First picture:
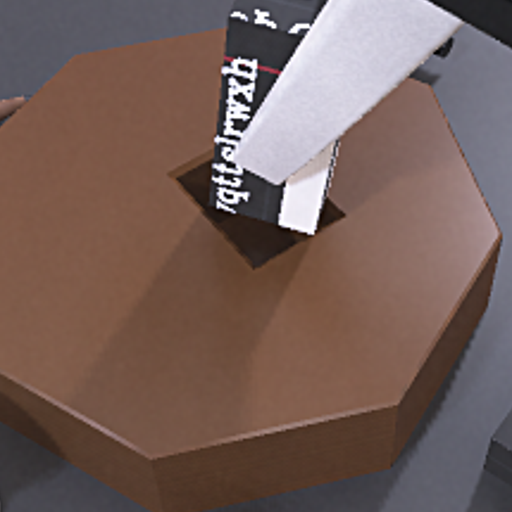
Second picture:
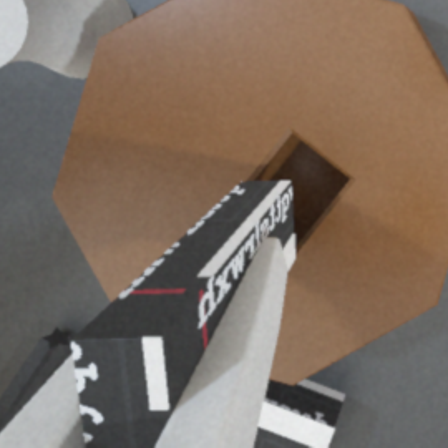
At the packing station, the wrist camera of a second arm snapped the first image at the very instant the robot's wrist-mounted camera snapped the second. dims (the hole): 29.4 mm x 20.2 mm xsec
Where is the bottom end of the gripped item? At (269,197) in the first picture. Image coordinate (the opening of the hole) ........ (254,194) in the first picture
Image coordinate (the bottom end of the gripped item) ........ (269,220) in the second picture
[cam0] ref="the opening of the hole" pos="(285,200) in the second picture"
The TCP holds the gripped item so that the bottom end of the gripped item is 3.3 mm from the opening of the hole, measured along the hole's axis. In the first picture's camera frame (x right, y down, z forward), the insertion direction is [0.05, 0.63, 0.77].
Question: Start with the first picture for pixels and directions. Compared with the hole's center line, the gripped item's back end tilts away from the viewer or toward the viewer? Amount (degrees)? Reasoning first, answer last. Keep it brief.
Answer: Leading end at (269,197)
30 mm back along its center line: (287,90)
If it were straight, that would be at (264,88)
The difference has a component of 2.1 px toward the viewer
At about 3.88 px/mm, that's 2.1 / 3.88 = 0.5 mm
Its back end leans asin(0.5 / 30) = 1° that way, so its leading end points away from the viewer
So: 1° toward

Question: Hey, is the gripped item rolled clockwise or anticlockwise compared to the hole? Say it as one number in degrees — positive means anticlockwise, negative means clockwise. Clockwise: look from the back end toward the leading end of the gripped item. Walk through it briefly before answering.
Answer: Across its leading end, its midline runs from (217,183) to (321,212)
Matched to the hole, that would run from (238,162) to (301,233)
So it's rolled about 39° anticlockwise
So: 39

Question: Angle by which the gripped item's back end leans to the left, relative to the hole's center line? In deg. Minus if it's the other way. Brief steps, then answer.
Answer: Leading end at (269,197)
30 mm back along its center line: (287,90)
If it were straight, that would be at (264,88)
The difference has a component of 23.0 px to the right
At about 5.59 px/mm, that's 23.0 / 5.59 = 4.1 mm
Its back end leans asin(4.1 / 30) = 8° that way, so its leading end points to the left
So: -8

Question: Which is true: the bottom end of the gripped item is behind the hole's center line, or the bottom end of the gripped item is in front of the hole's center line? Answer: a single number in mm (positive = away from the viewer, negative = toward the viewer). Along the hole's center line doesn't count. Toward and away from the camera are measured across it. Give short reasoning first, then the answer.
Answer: The first picture: leading end at (269,197), hole at (254,194)
The second picture: leading end at (269,220), hole at (285,200)
Let g be the gap along the axis, d the offset away from the first picture's camera, and s the offset to the right in the first picture
s ≈ 2.9 mm
In the first picture it looks -0.8 mm out along the axis: 0.65 g + 0.76 d - 0.01 s = -0.8
In the second picture it looks 5.7 mm out along the axis: 0.48 g - 0.81 d + 0.35 s = 5.7
Solving: g = 3.3 mm, d = -3.8 mm
So: -3.8
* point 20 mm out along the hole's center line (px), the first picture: (250,126)
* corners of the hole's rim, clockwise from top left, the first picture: (174,174), (253,131), (337,215), (256,263)
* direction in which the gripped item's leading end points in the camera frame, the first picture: [-0.09, 0.62, 0.78]
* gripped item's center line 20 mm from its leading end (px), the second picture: (229,271)
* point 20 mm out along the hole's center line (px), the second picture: (247,233)
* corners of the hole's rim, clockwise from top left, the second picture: (290,133), (349,180), (280,266), (220,219)
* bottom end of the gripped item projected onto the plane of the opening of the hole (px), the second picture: (274,215)
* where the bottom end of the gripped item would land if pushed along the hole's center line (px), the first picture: (269,208)

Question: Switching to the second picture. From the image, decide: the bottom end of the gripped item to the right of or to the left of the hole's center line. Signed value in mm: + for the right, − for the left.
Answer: -2.8

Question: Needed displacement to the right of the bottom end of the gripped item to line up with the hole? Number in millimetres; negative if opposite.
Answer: 2.8
